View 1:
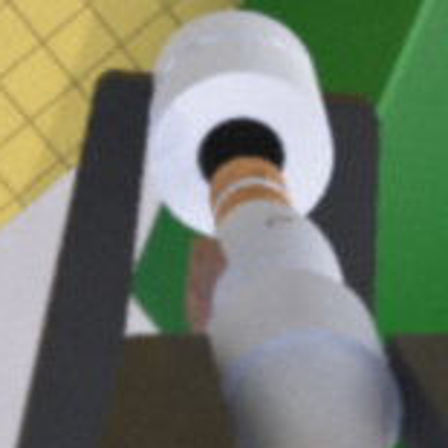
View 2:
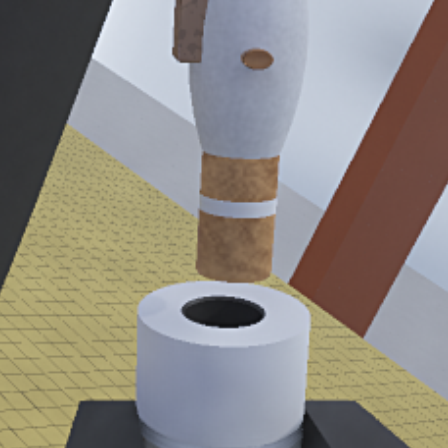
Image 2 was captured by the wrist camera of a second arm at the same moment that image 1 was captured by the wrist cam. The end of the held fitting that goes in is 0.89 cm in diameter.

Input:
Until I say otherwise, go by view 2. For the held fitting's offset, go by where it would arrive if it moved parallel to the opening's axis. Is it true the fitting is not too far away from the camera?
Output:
Yes

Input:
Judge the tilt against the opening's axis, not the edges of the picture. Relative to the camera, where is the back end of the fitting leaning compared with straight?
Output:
Away from the camera

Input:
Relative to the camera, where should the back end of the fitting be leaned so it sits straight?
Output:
Toward the camera

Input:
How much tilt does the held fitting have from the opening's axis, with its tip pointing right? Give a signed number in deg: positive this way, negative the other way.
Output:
-1
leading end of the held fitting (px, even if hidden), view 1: (247, 193)
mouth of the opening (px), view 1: (241, 157)
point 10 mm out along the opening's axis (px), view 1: (245, 192)
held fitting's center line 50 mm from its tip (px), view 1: (299, 386)
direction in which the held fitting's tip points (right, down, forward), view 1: [0.01, -0.28, 0.96]
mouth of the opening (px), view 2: (223, 311)
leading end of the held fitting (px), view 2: (233, 272)
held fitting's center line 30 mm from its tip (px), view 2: (249, 15)
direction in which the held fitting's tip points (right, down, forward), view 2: [-0.03, 0.97, 0.25]
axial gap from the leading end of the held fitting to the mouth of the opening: 5.7 mm
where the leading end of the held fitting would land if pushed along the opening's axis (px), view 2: (231, 317)
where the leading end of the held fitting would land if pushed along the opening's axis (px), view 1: (244, 173)
